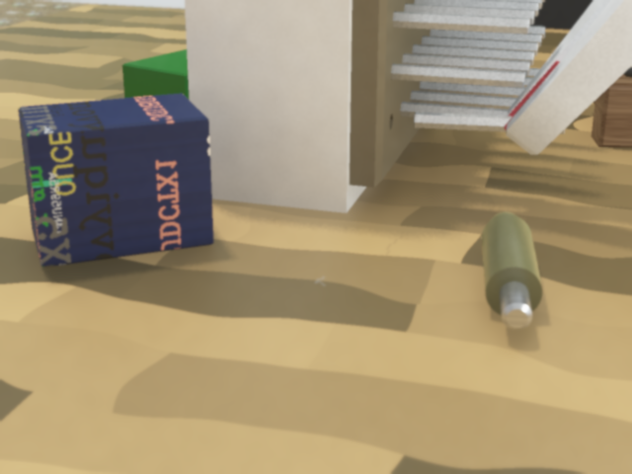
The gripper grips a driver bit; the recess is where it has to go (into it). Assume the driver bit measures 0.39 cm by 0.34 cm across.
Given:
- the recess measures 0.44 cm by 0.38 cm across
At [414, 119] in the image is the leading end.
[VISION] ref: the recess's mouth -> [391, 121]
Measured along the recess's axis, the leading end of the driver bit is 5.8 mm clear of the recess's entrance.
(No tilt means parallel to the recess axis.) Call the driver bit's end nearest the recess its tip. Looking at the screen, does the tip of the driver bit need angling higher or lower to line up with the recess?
Higher
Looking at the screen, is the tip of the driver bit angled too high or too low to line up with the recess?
Too low
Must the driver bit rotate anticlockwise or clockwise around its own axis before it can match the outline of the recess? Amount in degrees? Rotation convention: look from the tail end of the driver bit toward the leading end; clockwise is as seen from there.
Can't tell exactly from this view: probably between 12° clockwise and 18° anticlockwise. I'd look again from closer, or from another side.
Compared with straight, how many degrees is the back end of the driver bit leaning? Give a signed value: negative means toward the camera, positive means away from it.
+5°
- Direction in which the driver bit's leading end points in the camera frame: [-0.98, -0.07, 0.18]
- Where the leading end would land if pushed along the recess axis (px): [391, 118]
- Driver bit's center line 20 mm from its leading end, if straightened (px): [495, 126]
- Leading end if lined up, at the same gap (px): [413, 123]
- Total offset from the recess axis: 0.9 mm
